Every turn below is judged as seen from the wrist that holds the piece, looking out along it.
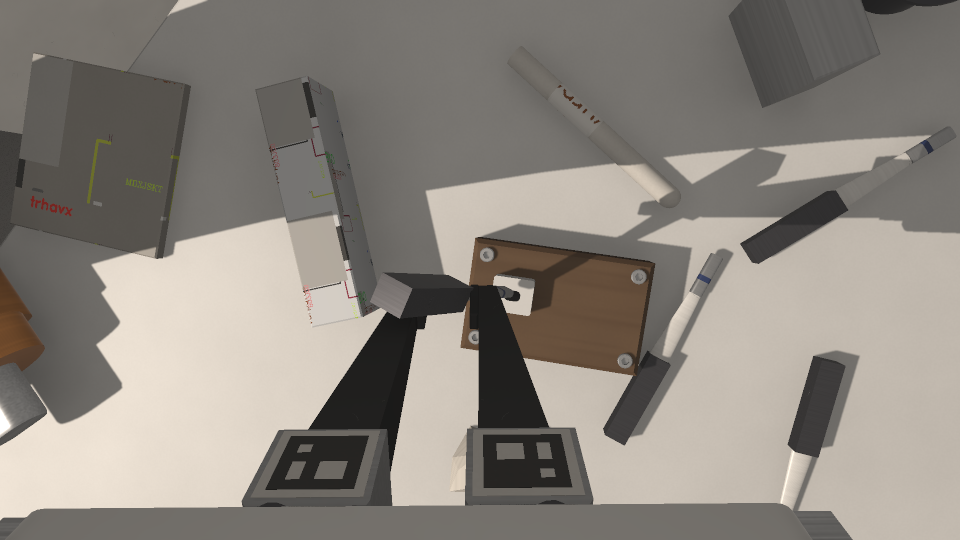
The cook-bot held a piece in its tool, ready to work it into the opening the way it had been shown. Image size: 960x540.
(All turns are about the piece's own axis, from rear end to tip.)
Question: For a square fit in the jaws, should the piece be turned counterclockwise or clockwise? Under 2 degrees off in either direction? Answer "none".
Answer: counterclockwise
